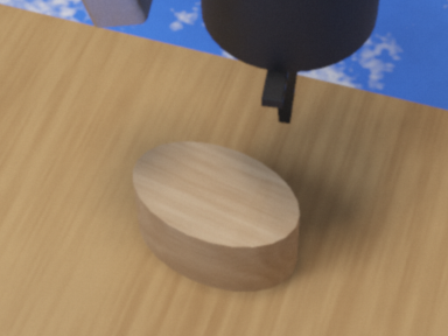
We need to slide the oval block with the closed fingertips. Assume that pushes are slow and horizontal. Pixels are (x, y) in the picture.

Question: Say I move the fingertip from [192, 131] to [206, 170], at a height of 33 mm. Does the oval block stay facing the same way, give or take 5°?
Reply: Yes.
